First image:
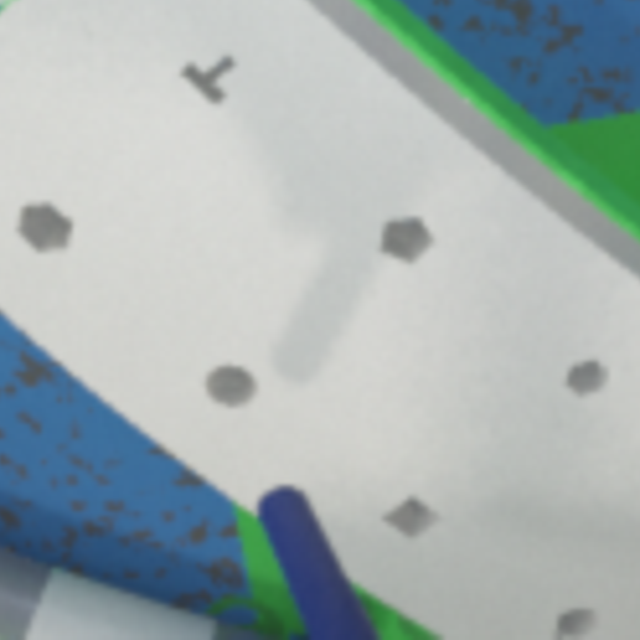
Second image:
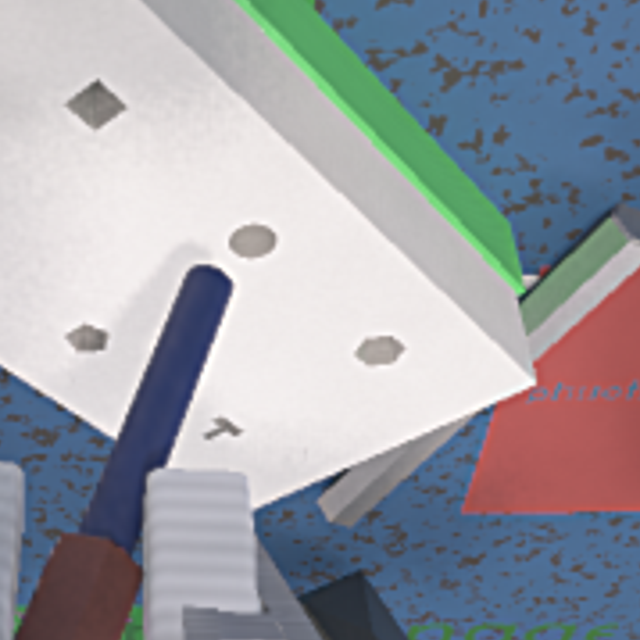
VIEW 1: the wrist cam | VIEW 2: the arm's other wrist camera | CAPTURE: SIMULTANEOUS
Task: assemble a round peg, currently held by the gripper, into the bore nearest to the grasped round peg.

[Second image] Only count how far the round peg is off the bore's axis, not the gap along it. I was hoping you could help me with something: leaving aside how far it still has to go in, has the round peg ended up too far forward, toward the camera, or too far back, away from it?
forward

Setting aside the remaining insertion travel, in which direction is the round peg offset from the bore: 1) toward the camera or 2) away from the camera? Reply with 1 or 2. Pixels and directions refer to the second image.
1

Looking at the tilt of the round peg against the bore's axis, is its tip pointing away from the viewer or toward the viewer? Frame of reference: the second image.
Away

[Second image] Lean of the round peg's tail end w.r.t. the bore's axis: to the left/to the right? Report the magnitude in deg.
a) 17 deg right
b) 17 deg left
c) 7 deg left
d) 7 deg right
b

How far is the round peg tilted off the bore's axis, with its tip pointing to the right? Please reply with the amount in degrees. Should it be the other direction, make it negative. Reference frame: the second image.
+17
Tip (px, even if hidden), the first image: [281, 502]
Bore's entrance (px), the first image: [231, 386]
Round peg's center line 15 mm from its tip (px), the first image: [322, 591]
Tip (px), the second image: [210, 279]
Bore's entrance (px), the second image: [252, 241]
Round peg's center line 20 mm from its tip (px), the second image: [150, 430]
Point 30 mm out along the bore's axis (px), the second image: [268, 465]
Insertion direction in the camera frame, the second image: [0.02, -0.80, 0.61]
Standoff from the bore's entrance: 12 mm
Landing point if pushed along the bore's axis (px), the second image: [207, 194]
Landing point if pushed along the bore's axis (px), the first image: [290, 438]
